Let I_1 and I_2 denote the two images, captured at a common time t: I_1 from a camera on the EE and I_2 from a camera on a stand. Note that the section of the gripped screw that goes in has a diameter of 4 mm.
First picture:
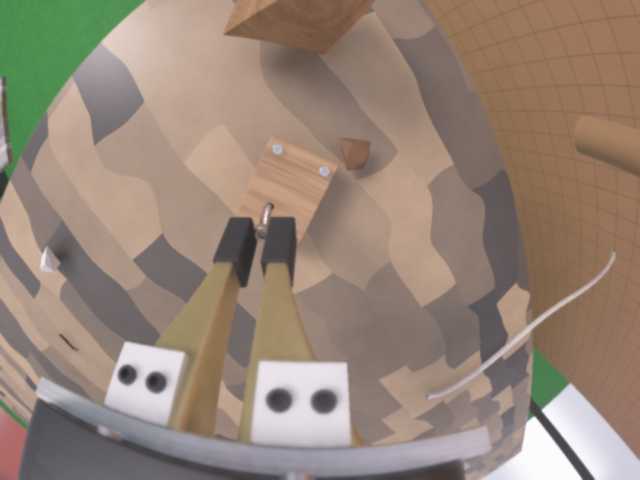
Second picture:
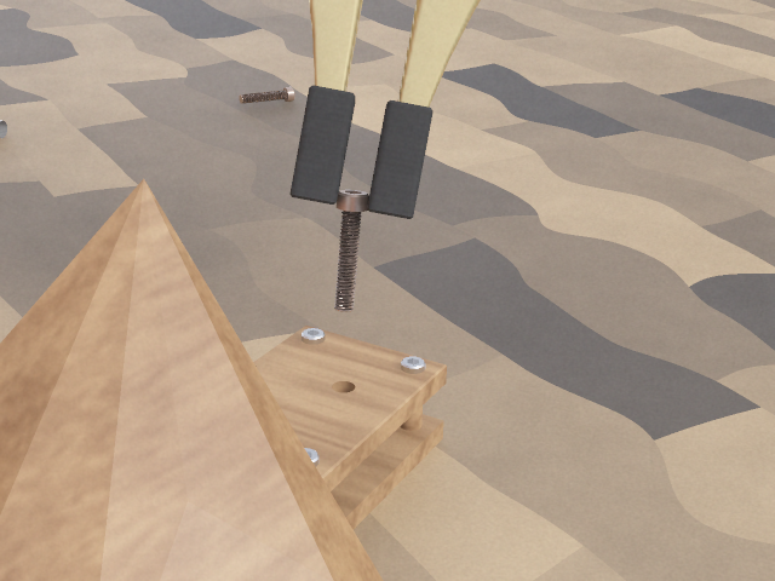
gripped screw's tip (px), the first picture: (267, 207)
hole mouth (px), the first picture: (269, 207)
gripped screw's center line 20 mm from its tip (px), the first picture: (263, 230)
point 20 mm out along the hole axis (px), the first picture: (268, 218)
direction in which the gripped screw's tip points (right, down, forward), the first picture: [-0.10, -0.51, 0.85]
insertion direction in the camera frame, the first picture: [-0.15, -0.35, 0.93]
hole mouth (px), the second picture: (343, 386)
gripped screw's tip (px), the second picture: (343, 309)
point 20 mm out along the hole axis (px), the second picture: (344, 300)
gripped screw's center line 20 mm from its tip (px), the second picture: (351, 210)
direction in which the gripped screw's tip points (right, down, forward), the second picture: [-0.09, 0.96, 0.25]
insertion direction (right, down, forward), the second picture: [-0.03, 0.91, 0.42]
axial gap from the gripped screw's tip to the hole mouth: 20.2 mm
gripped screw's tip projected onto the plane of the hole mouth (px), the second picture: (342, 398)
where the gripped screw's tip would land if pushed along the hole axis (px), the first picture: (268, 198)
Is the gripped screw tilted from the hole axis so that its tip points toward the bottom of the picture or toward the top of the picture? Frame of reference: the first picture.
up
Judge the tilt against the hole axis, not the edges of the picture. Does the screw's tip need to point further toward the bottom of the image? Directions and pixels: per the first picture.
Yes
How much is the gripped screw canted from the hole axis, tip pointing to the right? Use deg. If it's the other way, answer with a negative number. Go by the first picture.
+2.9
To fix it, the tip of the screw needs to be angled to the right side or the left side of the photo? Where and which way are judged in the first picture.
It needs to be angled to the left side.
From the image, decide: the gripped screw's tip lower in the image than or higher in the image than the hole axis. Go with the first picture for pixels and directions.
higher
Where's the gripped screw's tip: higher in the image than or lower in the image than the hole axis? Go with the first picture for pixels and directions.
higher
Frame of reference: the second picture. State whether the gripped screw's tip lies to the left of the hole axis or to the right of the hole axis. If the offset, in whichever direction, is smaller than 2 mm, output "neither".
neither
